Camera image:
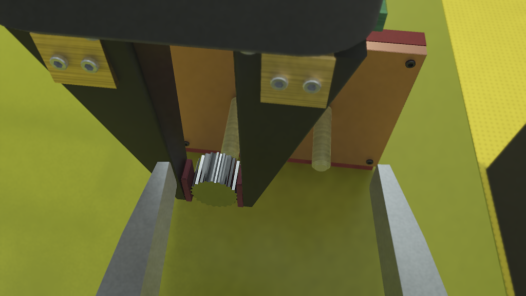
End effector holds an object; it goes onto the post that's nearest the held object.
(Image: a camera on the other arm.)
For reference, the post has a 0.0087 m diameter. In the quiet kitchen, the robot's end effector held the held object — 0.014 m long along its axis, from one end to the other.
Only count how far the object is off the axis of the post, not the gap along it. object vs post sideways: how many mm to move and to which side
3.2 mm, right
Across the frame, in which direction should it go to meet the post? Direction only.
right
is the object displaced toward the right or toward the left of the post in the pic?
toward the left
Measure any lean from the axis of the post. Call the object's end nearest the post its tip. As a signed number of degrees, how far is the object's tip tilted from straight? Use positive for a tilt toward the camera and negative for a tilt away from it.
-3°
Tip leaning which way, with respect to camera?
Away from the camera.
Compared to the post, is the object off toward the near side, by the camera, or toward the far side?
Toward the near side, 11.8 mm.
